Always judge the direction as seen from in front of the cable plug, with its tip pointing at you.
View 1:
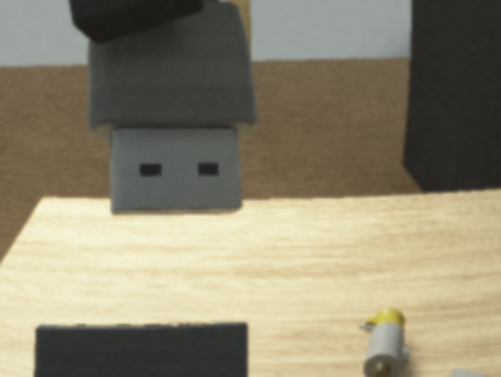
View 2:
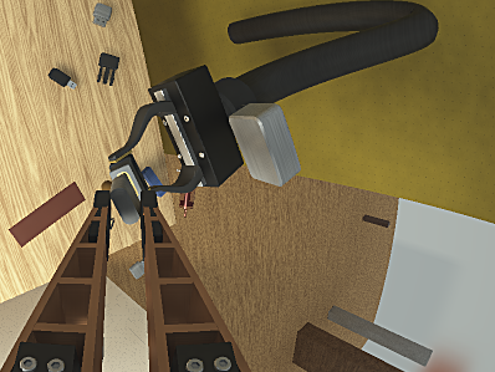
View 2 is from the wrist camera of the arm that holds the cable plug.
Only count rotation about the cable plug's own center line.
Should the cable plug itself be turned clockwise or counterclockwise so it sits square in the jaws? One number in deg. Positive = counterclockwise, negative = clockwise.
26
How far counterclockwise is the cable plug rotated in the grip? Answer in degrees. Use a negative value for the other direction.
-26
